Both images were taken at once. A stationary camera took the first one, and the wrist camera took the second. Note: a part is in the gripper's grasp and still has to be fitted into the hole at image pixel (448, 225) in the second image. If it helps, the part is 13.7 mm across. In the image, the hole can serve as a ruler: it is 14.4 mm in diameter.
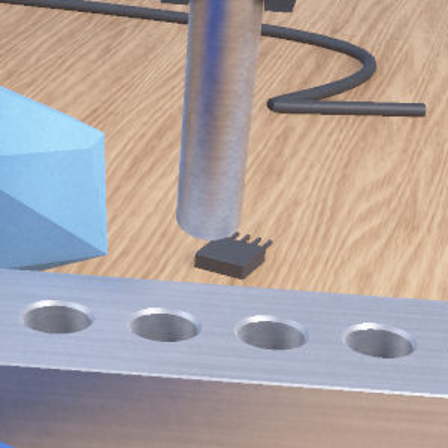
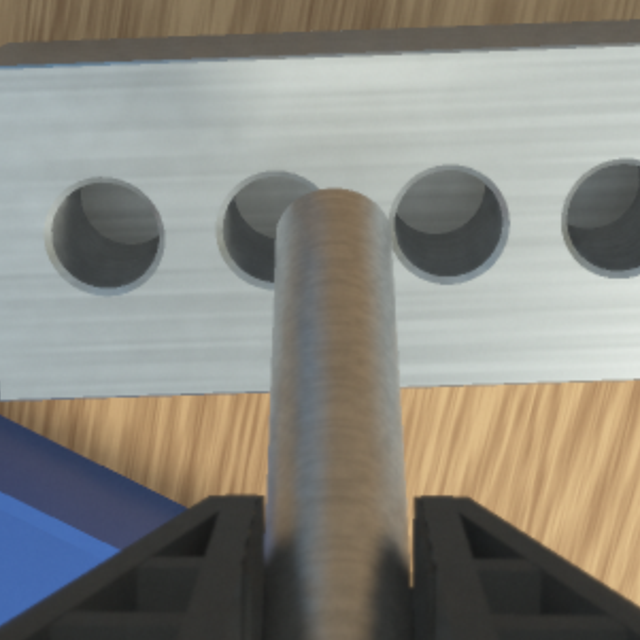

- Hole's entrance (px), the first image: [271, 332]
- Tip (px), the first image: [208, 217]
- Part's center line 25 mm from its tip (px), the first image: [216, 127]
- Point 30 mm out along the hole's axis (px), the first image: [284, 201]
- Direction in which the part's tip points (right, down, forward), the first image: [-0.04, 0.74, 0.67]
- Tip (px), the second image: [333, 237]
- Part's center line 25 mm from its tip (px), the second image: [335, 369]
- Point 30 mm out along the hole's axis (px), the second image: [466, 279]
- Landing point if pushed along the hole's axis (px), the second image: [333, 198]
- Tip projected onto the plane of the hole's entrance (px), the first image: [200, 318]
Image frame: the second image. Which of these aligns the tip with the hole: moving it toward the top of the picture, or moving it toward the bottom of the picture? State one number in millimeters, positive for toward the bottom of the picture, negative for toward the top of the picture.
3.5
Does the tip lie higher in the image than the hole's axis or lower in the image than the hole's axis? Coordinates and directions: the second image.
Higher
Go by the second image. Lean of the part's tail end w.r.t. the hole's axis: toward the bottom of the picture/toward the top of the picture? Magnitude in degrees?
Down, 22°
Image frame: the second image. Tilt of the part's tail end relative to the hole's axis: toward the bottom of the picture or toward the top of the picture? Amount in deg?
Down, 22°
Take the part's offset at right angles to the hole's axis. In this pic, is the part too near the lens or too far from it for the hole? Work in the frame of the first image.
Too far
